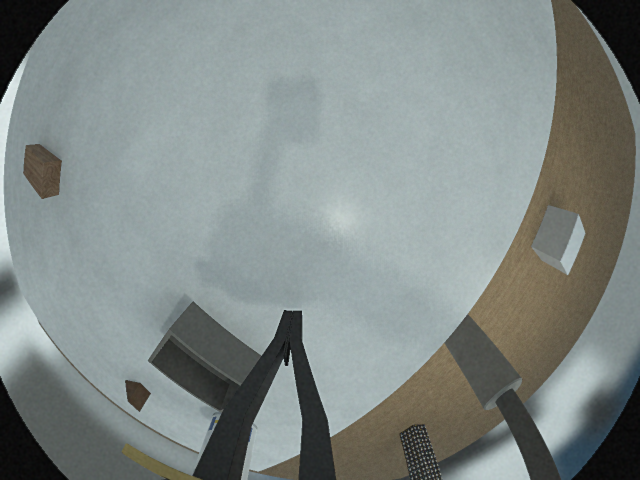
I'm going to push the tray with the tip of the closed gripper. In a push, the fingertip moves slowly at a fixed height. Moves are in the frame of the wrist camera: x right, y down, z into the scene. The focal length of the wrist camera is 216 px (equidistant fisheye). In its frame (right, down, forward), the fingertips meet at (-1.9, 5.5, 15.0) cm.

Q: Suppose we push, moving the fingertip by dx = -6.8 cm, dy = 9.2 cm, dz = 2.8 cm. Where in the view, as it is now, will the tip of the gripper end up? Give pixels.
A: (235, 381)

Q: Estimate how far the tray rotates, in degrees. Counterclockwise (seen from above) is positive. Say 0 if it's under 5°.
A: -41

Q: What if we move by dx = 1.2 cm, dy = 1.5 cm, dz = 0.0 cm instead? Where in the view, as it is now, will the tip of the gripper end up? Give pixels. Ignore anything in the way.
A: (309, 334)

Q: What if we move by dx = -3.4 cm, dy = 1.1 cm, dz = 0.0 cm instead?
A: (249, 326)
